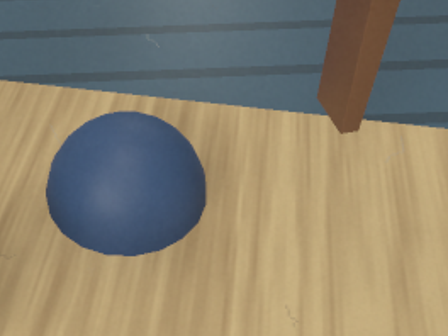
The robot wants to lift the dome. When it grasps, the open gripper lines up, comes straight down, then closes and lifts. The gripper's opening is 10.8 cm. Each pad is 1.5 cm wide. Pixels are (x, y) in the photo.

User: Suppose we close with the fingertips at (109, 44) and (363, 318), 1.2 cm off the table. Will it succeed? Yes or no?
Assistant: No
